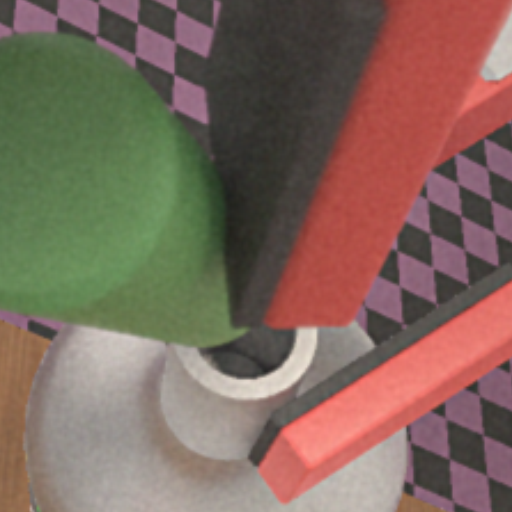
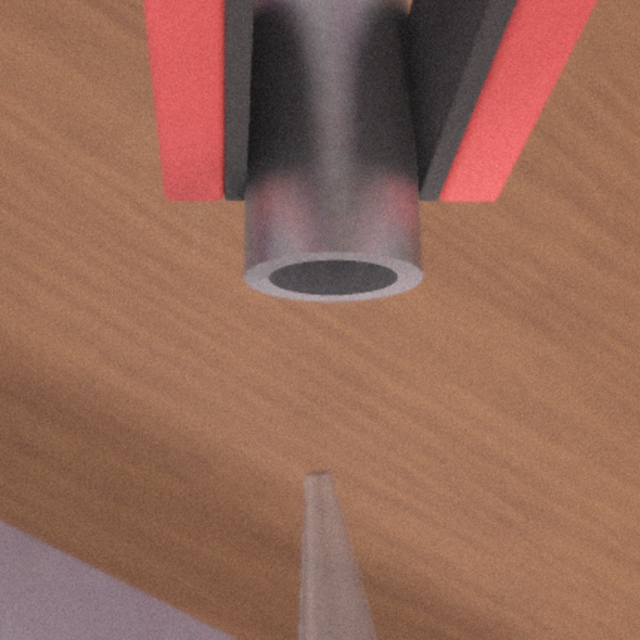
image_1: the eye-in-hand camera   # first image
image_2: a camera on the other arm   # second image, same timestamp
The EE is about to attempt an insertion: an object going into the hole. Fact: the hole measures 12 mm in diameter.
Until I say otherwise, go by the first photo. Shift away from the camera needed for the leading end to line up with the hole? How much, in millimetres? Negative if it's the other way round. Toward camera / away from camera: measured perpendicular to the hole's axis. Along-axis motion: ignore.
1
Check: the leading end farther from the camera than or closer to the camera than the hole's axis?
Closer
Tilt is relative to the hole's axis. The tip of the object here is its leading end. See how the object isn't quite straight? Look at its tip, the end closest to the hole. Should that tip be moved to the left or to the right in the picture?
Left
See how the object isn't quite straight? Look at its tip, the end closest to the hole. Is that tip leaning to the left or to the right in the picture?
Right
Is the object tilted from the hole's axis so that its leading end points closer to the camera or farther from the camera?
Farther
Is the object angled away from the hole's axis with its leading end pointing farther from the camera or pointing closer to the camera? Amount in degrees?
17.6 degrees farther
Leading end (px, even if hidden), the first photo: (228, 285)
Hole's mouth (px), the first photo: (244, 329)
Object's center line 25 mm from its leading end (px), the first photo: (203, 270)
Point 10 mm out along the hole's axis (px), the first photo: (252, 302)
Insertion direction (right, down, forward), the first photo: [0.08, 0.37, 0.93]
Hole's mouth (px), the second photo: (333, 278)
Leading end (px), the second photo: (318, 472)
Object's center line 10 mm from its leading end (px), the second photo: (331, 588)
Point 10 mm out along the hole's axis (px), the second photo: (335, 386)
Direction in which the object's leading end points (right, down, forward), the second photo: [-0.11, -0.99, 0.12]
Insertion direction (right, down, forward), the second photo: [0.02, -0.91, 0.41]
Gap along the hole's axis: 17 mm
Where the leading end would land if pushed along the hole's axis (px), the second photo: (315, 286)
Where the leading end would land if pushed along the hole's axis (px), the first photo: (217, 332)
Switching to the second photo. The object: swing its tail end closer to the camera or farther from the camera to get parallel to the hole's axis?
Closer
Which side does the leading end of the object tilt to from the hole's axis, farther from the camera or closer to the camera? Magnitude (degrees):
17.5 degrees closer
